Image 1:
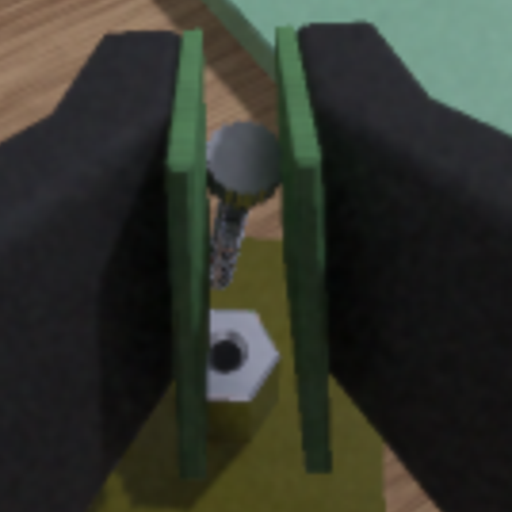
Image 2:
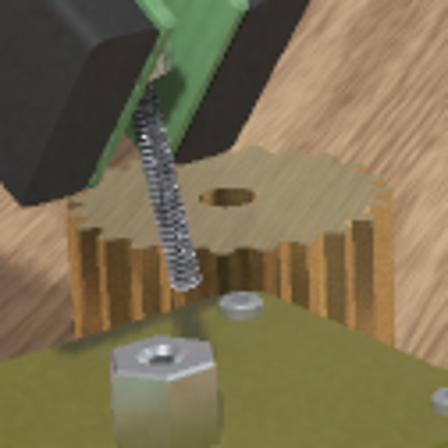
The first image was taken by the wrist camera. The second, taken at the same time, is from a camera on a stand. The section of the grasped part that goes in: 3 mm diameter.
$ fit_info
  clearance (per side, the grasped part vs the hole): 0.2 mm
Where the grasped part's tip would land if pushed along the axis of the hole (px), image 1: (217, 320)
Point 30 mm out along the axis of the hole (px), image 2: (143, 48)
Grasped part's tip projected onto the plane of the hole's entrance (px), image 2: (190, 362)
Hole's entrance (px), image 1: (225, 351)
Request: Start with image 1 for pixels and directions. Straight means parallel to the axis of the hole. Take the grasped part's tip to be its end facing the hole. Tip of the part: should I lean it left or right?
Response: Right.
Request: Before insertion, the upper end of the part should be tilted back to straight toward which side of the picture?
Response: Left
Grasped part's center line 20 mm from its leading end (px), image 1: (241, 174)
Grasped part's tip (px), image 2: (186, 284)
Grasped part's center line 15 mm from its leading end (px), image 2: (149, 132)
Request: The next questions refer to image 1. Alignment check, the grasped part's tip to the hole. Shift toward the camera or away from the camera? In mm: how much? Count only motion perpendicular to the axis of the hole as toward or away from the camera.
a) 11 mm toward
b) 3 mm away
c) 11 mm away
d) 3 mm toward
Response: d
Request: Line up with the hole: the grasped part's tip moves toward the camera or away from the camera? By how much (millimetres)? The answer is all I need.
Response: Toward, 3 mm
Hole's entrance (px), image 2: (161, 355)
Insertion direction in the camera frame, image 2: [0.03, 0.91, 0.41]
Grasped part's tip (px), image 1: (217, 275)
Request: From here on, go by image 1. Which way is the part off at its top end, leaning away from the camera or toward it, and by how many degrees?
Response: Toward the camera, 8°
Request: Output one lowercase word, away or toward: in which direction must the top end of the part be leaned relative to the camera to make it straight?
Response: away
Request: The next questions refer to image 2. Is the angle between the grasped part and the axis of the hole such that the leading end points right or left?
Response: Right
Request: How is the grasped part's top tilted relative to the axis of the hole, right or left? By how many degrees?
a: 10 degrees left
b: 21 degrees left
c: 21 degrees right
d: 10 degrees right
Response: a
